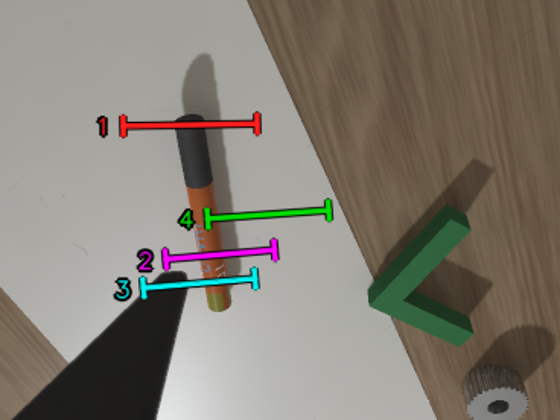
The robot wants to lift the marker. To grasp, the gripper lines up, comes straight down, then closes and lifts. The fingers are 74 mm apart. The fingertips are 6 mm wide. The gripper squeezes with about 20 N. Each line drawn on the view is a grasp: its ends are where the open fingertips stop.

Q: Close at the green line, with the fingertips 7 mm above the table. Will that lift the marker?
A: No.
